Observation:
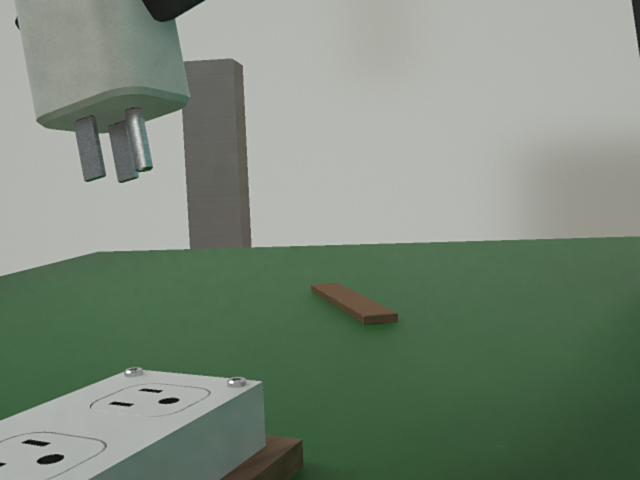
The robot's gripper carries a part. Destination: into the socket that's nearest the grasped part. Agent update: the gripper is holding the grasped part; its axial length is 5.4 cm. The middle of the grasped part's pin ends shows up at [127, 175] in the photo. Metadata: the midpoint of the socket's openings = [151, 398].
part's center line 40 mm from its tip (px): [99, 28]
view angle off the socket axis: 73°
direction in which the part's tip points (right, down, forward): [0.19, 0.98, -0.04]
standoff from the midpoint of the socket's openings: 0.062 m
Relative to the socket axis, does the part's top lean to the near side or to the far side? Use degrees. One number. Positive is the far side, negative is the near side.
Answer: 9
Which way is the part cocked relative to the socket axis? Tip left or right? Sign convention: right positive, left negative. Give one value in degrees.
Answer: 7
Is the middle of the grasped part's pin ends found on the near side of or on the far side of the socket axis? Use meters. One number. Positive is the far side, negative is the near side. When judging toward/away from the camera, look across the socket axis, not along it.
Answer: -0.003
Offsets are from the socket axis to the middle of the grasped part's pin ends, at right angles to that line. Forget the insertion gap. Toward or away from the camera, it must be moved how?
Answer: Away from the camera
